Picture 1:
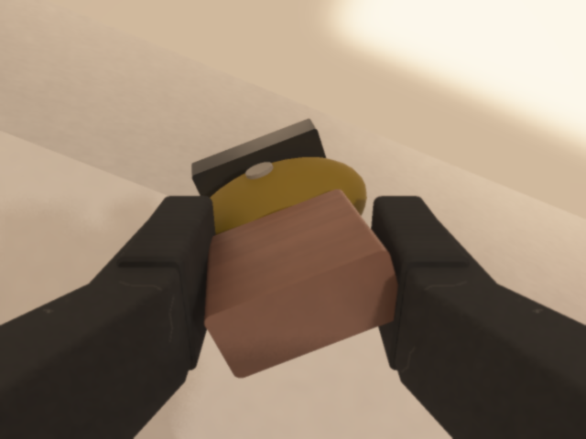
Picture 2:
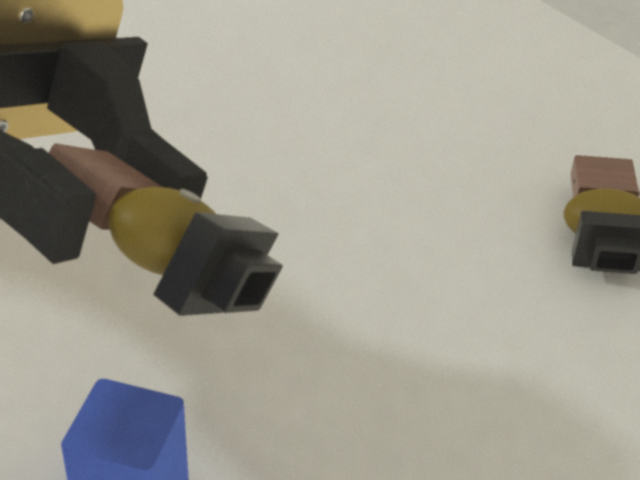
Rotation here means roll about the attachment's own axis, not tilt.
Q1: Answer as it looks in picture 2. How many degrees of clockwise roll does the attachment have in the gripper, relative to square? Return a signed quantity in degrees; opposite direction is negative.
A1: +19
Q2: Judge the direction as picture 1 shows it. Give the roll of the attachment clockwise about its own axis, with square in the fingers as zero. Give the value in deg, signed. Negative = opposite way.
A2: -19
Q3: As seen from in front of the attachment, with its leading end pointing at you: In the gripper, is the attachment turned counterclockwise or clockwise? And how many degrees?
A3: 19° clockwise
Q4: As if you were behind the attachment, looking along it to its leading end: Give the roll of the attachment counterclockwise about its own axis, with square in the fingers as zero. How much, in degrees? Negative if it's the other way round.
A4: +19
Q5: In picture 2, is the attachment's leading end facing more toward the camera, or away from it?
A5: toward
